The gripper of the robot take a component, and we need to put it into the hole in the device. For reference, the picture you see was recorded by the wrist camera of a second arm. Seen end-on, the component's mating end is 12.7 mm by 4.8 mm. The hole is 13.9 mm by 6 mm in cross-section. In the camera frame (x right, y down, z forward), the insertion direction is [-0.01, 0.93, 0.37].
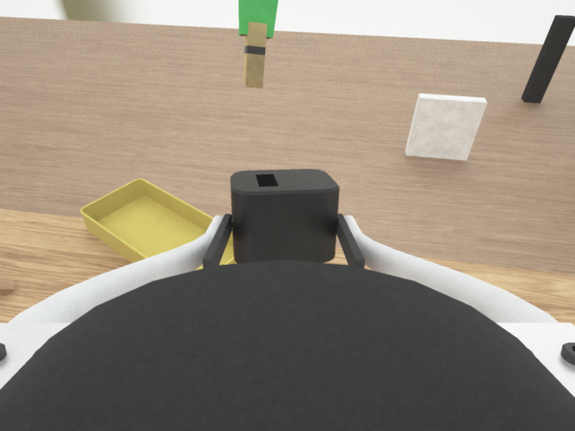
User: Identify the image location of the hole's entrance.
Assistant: [266, 180]
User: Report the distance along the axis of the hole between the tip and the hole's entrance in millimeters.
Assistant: 28.2 mm
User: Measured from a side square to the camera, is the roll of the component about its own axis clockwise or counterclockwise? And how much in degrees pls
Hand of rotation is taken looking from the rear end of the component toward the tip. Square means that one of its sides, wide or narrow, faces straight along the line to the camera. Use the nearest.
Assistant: Counterclockwise, 4 deg
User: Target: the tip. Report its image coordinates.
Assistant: [252, 86]
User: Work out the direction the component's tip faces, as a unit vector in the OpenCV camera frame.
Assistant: [-0.09, 0.92, 0.37]
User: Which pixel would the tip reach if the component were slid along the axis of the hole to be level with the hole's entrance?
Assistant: [254, 180]
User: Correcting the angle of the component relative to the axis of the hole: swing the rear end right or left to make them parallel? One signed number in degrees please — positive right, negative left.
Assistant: -5
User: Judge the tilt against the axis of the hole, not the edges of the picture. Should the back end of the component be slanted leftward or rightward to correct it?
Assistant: It should be slanted leftward.
